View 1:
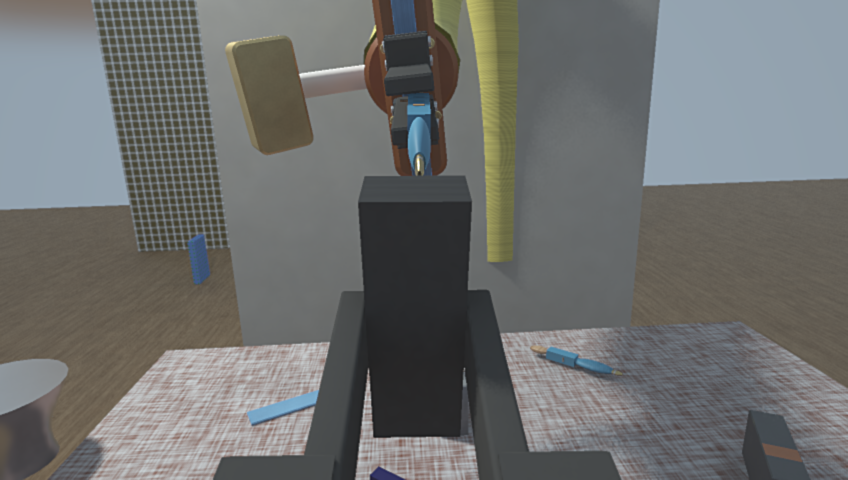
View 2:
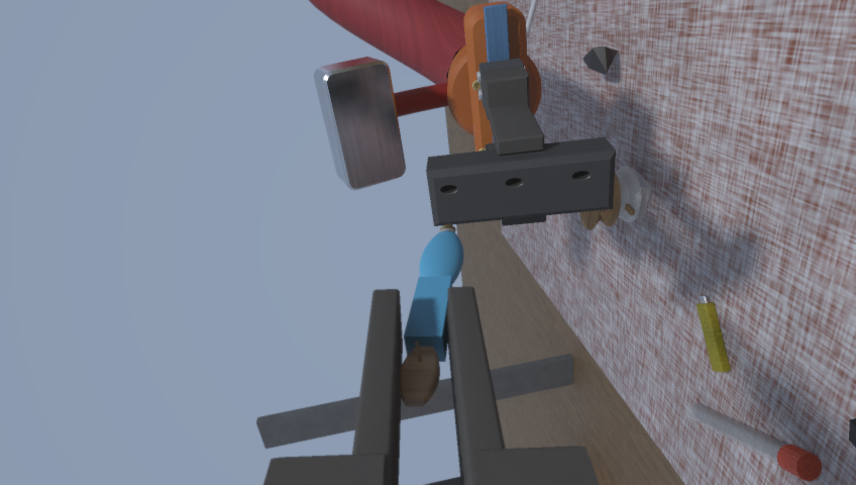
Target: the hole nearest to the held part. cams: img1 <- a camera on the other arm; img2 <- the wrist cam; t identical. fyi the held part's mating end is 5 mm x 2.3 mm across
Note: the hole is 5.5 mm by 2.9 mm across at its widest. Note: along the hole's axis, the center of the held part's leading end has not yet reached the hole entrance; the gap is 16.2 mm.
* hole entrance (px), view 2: (448,189)
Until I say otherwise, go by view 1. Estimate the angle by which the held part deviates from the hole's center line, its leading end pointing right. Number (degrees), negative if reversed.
0
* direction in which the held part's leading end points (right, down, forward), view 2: [0.13, -0.50, 0.86]
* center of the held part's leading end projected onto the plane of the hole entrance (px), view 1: (420,200)
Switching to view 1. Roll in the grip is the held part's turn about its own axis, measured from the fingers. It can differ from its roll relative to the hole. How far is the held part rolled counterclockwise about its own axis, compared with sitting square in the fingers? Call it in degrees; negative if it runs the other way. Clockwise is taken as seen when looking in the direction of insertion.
6
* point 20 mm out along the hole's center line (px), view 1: (400,171)
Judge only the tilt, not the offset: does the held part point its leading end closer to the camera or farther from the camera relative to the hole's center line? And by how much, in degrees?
farther, 5°
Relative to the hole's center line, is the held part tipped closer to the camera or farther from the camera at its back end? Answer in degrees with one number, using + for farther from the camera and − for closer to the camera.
-5
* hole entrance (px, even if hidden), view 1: (397,202)
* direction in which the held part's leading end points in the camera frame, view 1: [0.01, 0.53, -0.85]
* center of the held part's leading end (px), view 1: (419,174)
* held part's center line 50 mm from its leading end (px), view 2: (428,328)
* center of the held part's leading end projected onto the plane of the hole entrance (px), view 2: (449,203)
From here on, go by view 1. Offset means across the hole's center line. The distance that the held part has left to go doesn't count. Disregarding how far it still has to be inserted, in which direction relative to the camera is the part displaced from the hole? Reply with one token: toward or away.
toward
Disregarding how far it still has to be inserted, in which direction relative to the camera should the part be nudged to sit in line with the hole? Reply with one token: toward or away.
away
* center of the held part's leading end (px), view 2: (448,224)
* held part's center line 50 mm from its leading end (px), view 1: (419,111)
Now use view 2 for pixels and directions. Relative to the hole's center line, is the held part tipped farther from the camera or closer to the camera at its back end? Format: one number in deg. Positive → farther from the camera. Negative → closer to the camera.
1
